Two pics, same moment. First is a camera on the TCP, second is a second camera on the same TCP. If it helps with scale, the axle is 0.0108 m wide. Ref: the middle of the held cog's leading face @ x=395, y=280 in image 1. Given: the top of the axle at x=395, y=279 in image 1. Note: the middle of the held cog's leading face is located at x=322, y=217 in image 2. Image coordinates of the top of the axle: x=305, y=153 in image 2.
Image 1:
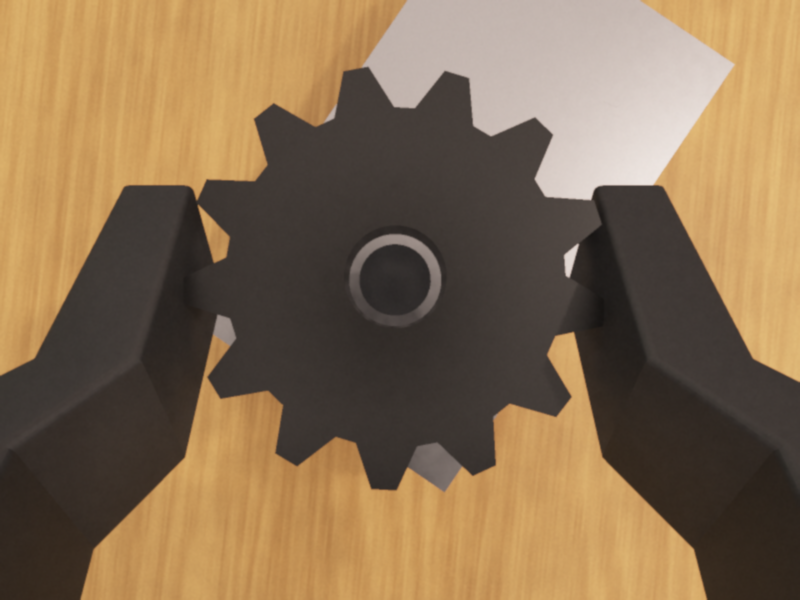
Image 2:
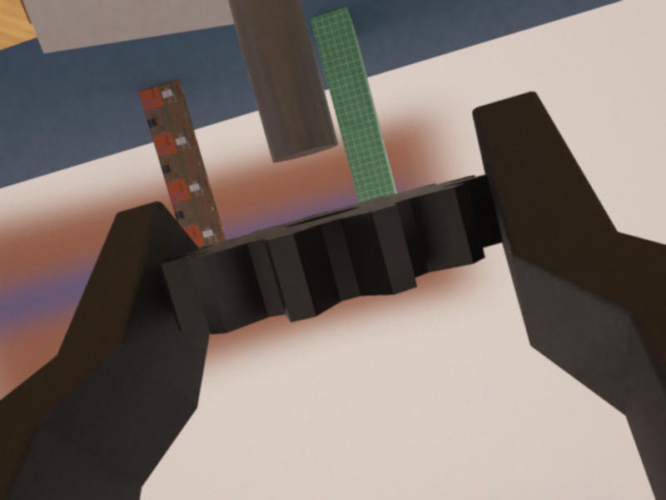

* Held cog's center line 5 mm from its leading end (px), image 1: x=395, y=278
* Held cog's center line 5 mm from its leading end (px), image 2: x=330, y=247
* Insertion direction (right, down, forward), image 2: [-0.26, -0.96, -0.09]
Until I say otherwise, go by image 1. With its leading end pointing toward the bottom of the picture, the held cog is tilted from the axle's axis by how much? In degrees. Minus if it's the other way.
0
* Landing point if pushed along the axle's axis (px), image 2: x=304, y=153
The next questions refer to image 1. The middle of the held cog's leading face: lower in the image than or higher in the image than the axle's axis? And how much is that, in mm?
Lower, 0.4 mm
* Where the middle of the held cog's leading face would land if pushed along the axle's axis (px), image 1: x=395, y=282
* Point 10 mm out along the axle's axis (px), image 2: x=322, y=214
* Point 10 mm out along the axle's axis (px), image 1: x=395, y=277
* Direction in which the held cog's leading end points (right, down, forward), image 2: [-0.26, -0.96, -0.09]
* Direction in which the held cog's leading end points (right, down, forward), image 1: [0.00, 0.02, 1.00]
